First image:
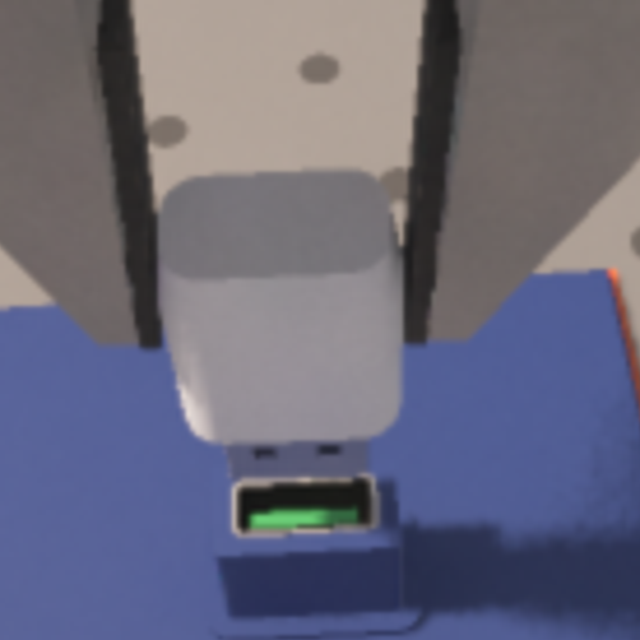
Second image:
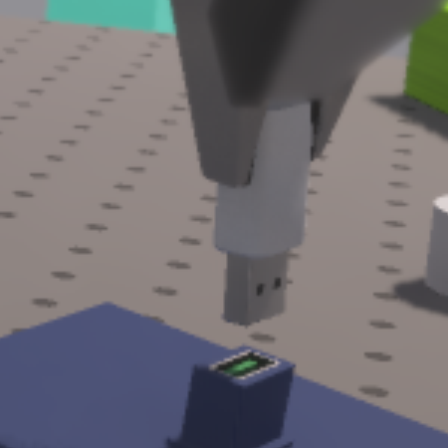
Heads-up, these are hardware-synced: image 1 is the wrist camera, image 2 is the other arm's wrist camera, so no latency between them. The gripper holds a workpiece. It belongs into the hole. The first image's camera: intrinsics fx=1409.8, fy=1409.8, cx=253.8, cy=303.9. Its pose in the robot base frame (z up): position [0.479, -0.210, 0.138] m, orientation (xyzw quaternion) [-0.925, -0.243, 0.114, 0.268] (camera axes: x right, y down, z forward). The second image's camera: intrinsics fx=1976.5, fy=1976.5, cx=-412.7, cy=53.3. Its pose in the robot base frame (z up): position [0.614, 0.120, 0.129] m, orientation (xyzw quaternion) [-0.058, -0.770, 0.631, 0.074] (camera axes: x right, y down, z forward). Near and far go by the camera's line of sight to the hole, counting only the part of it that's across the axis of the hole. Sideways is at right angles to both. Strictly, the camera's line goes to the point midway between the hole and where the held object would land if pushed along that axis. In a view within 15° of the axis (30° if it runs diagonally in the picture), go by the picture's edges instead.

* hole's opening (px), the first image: [304, 505]
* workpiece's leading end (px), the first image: [299, 456]
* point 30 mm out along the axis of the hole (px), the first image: [283, 305]
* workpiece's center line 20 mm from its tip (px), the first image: [287, 342]
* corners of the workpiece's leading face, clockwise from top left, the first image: [231, 435], [367, 430], [369, 477], [231, 482]
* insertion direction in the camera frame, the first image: [0.08, 0.61, 0.79]
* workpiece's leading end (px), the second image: [253, 316]
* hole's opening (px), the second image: [244, 365]
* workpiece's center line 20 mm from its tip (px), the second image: [262, 198]
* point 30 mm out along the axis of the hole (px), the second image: [277, 193]
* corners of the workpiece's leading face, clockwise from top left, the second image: [221, 320], [260, 306], [285, 313], [247, 327]
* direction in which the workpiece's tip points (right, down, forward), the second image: [-0.01, 0.99, 0.17]
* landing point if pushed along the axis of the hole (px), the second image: [244, 365]
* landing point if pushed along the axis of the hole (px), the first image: [304, 505]
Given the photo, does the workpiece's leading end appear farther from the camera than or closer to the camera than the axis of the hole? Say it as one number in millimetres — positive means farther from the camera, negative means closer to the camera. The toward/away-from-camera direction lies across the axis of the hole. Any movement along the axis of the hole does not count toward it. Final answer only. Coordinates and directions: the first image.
0.0
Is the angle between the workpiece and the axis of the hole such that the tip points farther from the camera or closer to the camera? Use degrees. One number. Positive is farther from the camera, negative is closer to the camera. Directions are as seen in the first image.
6.6
